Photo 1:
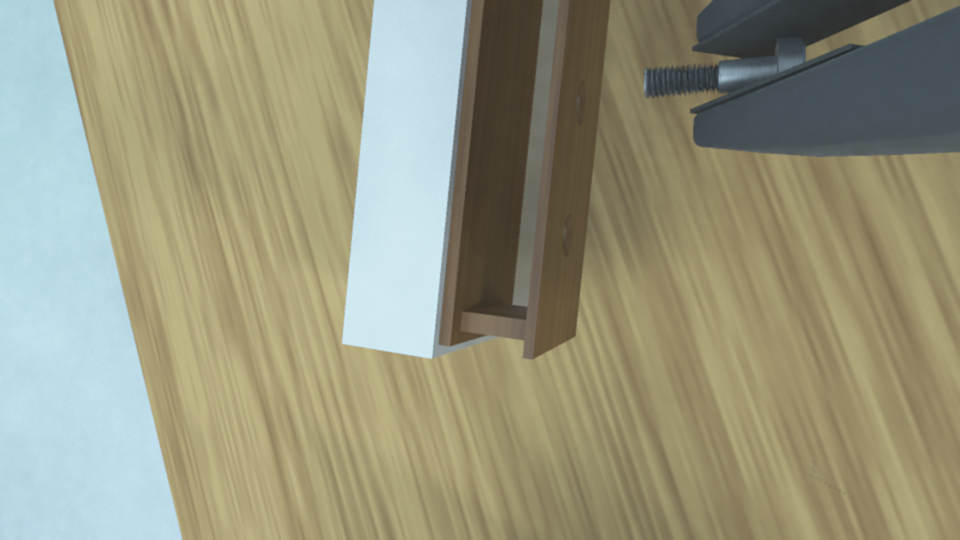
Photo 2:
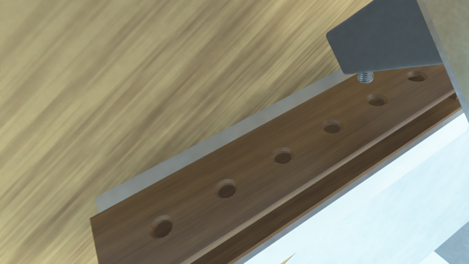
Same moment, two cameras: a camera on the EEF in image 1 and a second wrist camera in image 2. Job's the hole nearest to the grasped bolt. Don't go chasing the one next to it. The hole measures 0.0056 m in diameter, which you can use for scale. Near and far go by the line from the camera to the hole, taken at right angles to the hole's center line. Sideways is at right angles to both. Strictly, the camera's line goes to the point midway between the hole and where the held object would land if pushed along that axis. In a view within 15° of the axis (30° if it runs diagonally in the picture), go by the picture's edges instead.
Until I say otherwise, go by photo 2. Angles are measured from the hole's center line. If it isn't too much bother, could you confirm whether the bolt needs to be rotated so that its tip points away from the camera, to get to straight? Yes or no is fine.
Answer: No

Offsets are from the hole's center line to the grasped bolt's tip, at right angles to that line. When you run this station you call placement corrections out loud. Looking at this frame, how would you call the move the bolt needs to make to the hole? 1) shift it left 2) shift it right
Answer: 2

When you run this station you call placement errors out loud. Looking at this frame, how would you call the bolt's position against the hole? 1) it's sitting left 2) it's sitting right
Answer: 1
